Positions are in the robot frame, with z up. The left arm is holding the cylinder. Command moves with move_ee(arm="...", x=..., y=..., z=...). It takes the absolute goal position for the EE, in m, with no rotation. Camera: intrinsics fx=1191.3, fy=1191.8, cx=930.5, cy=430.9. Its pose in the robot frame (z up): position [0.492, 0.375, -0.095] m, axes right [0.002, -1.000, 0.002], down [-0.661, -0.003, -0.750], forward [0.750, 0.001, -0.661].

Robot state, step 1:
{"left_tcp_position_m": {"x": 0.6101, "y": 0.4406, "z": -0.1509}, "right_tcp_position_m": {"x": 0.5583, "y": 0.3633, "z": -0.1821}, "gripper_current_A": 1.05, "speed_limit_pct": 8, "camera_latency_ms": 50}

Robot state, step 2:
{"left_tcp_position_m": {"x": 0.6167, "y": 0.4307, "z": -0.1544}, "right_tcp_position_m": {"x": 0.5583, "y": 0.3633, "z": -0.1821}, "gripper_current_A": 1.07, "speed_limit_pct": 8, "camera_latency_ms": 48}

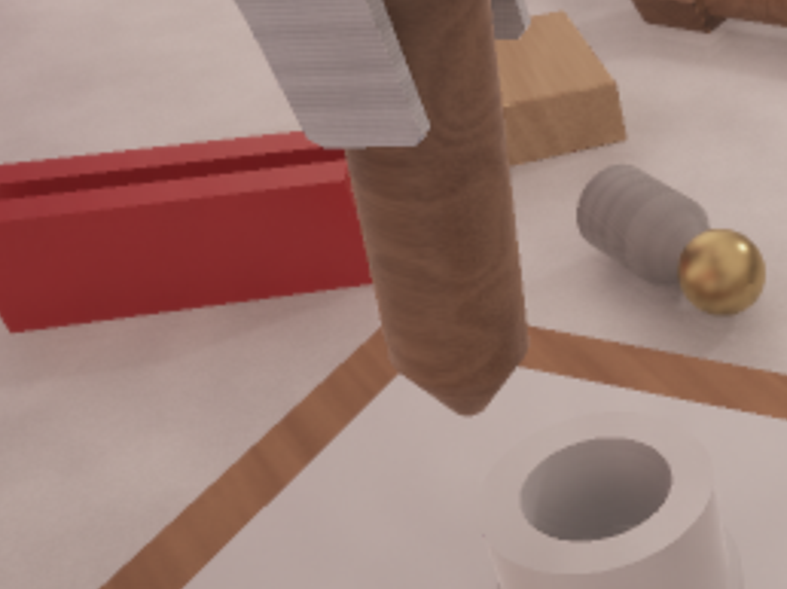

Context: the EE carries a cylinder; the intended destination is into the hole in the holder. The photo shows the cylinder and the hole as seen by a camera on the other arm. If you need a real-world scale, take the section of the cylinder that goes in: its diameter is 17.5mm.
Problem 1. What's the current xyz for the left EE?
{"x": 0.6167, "y": 0.4307, "z": -0.1544}
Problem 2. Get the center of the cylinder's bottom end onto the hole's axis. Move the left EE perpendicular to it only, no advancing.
move_ee(arm="left", x=0.6138, y=0.4149, z=-0.1544)
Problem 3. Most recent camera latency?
48 ms
